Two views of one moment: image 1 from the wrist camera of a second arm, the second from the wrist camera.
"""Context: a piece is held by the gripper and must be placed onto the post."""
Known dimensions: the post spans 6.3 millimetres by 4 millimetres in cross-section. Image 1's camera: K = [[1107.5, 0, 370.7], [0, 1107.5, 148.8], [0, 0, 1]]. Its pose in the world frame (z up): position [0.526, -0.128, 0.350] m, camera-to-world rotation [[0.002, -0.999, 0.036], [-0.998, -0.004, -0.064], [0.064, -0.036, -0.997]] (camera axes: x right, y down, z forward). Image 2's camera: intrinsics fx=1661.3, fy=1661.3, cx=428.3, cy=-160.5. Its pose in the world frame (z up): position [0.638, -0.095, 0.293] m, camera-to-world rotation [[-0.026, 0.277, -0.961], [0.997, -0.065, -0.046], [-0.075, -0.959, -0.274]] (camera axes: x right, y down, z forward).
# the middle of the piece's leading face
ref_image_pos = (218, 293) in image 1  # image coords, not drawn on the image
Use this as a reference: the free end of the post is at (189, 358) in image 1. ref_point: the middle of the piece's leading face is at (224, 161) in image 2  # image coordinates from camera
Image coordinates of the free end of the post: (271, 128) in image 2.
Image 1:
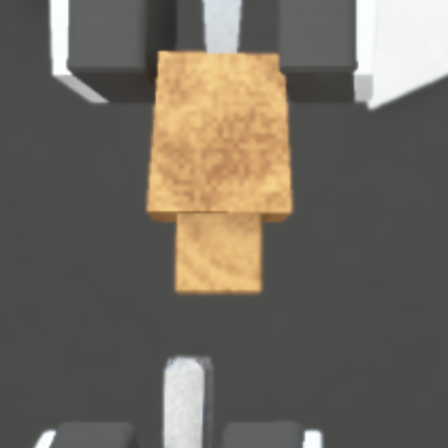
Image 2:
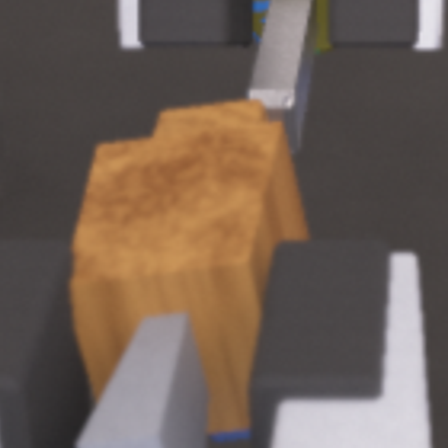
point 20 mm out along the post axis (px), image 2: (243, 270)
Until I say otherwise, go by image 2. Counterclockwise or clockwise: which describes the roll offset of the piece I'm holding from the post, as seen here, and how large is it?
Counterclockwise, 9°.
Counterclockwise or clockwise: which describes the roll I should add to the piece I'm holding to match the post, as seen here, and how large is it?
Clockwise, 9°.
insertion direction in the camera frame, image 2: [0.02, -0.37, 0.93]
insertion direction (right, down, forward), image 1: [0.00, 0.99, -0.13]
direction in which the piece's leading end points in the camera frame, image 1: [0.00, 0.99, -0.13]
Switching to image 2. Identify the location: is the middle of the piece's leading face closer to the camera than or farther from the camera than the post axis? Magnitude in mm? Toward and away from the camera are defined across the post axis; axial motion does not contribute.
0 mm
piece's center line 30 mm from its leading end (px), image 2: (162, 413)
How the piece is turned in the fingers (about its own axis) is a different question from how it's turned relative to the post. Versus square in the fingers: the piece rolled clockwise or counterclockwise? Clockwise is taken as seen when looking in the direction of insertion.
counterclockwise
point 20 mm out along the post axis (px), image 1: (192, 170)
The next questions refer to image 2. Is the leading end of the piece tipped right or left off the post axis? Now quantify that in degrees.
0 degrees
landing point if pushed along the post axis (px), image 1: (217, 359)
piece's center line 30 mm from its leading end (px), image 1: (221, 15)
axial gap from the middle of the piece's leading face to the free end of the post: 7 mm
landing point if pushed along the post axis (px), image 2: (235, 117)
